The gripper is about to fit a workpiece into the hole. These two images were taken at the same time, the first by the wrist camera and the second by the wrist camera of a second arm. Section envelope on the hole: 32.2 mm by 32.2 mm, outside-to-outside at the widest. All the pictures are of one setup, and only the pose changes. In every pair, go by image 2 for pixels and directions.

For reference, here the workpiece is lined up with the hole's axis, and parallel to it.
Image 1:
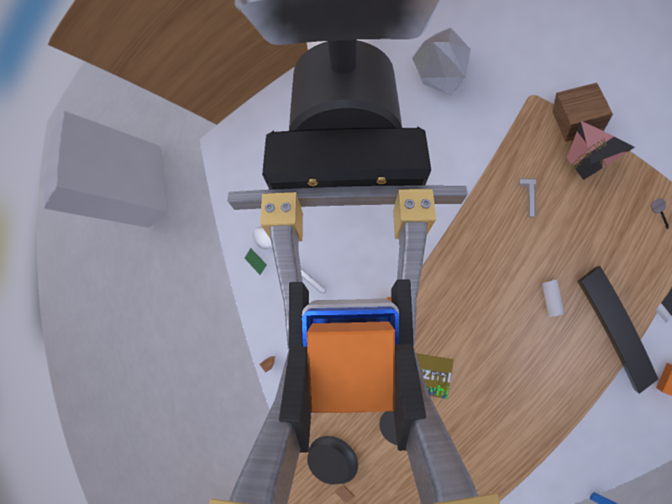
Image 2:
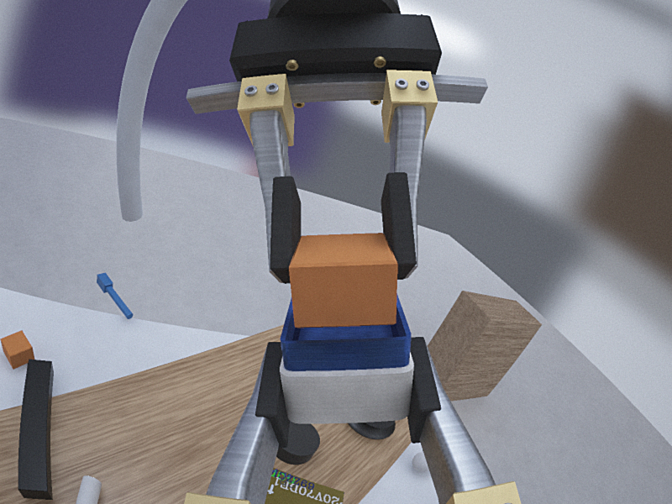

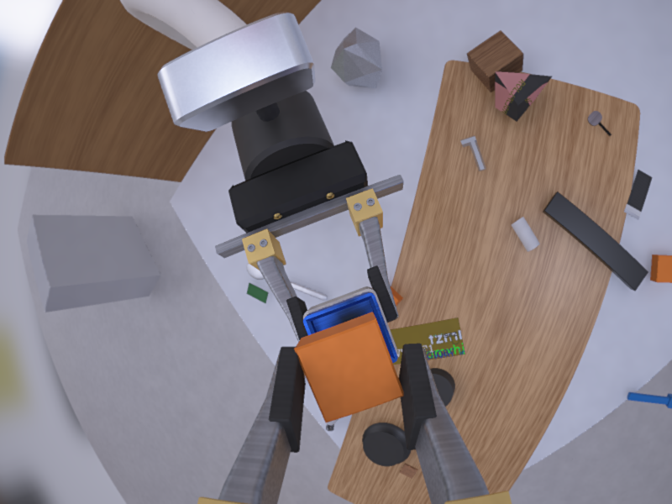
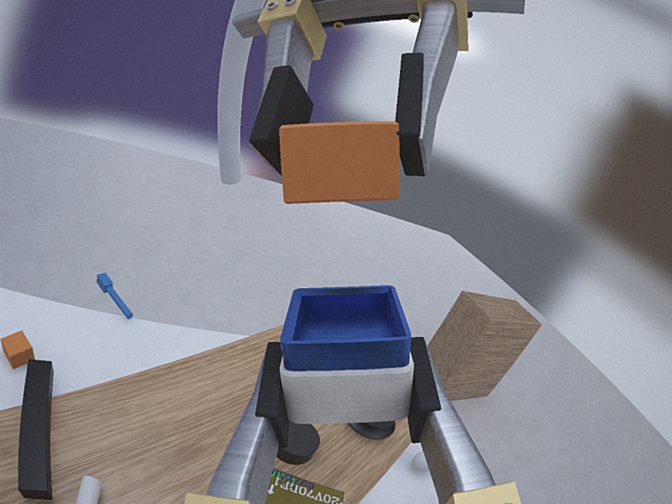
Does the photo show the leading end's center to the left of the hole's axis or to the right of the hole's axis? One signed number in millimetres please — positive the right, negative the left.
0.2
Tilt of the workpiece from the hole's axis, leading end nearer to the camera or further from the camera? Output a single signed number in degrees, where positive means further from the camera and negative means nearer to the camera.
0
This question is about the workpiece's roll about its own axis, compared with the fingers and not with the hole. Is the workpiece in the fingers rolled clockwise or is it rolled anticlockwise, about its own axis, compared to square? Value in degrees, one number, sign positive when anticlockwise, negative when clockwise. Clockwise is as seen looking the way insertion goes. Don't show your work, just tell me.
19
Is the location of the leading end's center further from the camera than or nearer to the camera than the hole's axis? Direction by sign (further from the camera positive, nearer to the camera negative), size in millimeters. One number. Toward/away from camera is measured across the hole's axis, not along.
-0.7
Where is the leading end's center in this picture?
(341, 193)

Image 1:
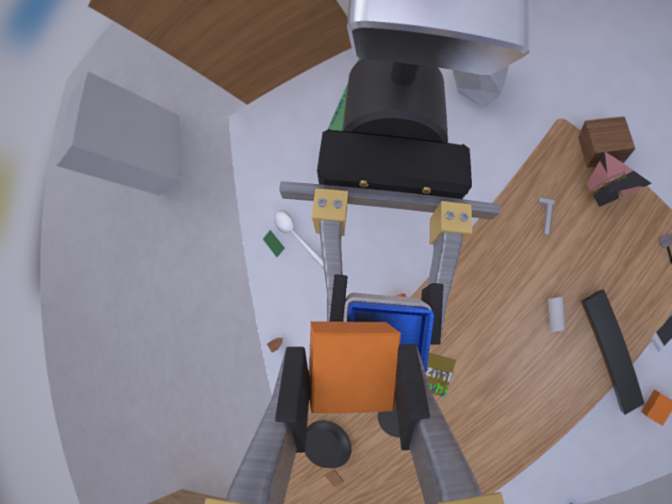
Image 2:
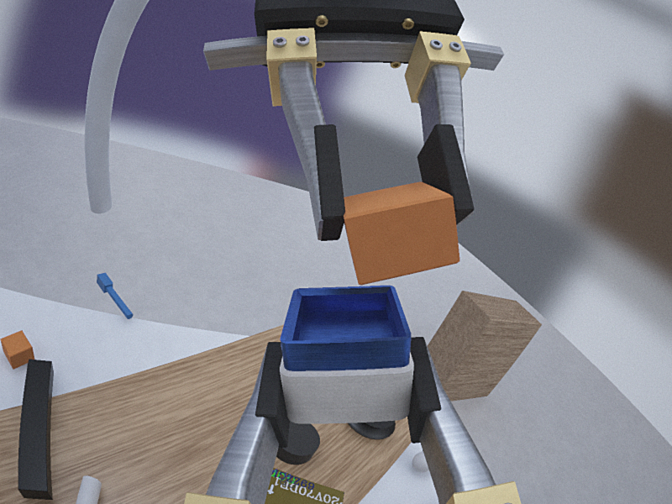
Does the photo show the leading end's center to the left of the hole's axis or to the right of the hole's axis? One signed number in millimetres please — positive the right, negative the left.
18.0
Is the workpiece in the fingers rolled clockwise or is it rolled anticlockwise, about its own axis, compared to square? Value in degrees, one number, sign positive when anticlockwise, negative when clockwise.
-4
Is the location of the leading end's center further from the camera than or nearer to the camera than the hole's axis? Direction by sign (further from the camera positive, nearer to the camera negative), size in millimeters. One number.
1.9
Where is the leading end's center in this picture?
(399, 258)

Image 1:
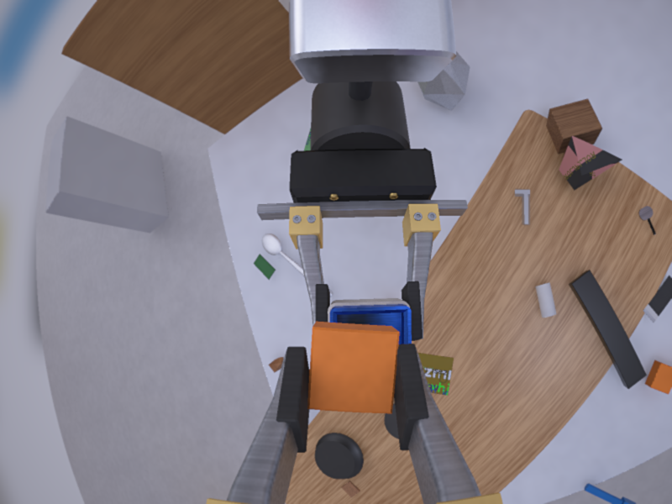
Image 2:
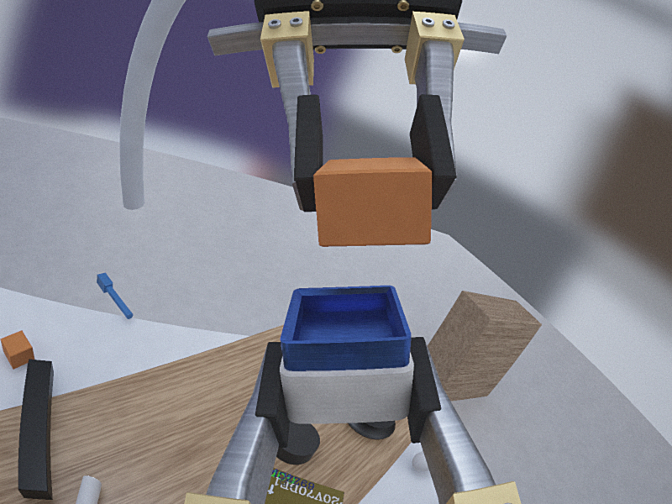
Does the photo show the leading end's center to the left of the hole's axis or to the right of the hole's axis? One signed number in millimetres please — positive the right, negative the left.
9.9
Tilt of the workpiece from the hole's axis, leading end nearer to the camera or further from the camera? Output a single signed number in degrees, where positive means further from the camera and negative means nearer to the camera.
2
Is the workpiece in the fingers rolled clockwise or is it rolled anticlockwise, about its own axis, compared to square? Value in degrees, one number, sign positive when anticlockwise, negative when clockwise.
-5
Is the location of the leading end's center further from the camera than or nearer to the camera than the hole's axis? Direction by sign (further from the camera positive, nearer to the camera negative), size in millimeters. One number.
-0.4
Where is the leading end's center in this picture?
(374, 229)

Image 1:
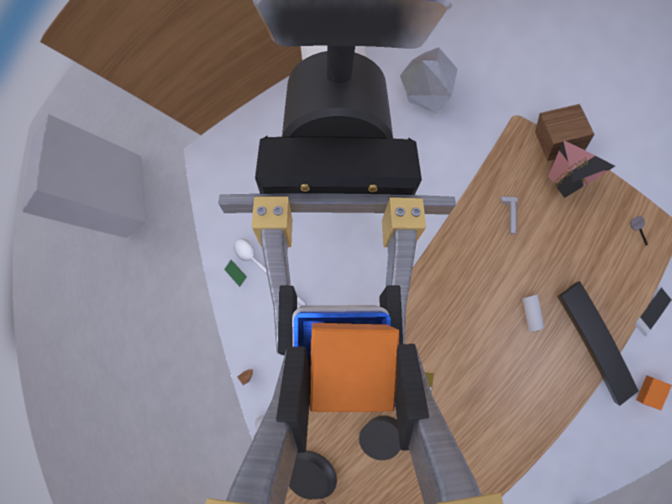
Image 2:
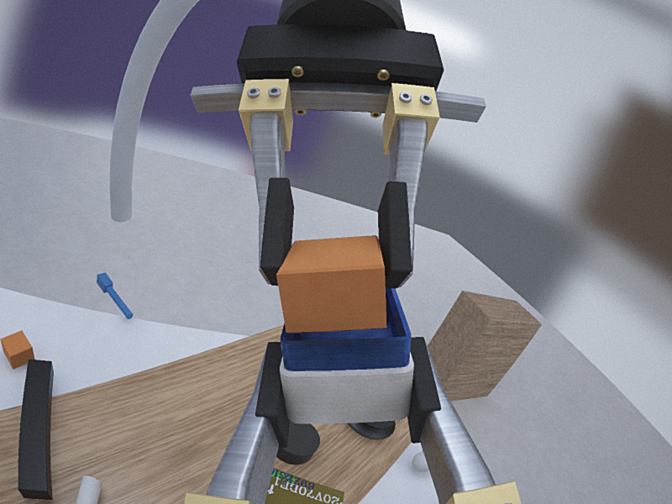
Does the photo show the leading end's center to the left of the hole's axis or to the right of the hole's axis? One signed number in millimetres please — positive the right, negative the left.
-2.2
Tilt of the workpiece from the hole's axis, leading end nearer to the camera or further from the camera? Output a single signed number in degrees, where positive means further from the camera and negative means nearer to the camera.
0
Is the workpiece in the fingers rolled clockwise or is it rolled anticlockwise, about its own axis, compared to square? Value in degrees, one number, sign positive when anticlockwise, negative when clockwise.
-4
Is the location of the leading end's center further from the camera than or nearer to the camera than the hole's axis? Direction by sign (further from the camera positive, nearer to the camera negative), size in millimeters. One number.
-0.3
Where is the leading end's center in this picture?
(338, 308)

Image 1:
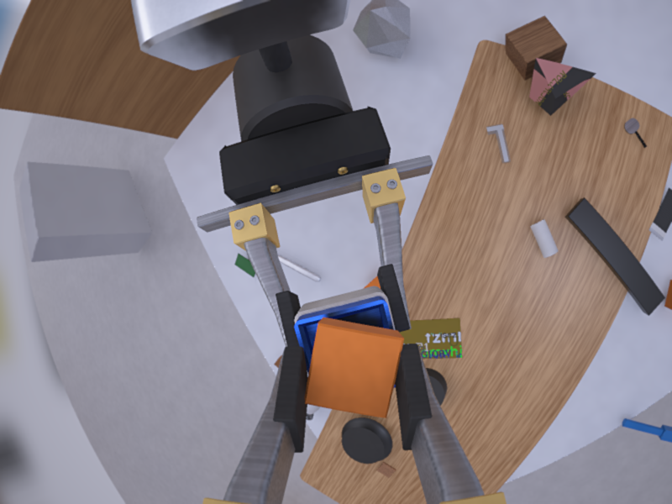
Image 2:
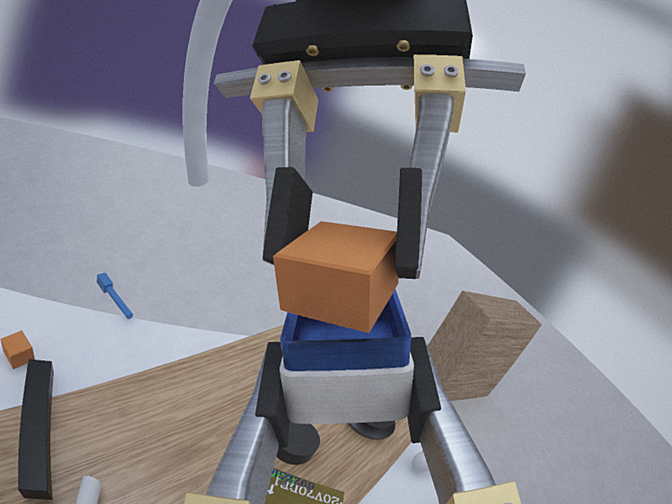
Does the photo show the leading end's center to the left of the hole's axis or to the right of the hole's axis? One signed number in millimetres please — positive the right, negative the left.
-0.6
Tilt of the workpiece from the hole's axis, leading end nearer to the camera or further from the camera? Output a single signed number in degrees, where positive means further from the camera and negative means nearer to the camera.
7
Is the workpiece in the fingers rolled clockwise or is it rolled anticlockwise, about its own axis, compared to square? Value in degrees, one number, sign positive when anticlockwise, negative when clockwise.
-12
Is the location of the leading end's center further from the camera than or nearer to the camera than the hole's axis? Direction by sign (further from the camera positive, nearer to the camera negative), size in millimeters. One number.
0.8
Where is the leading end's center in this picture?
(342, 298)
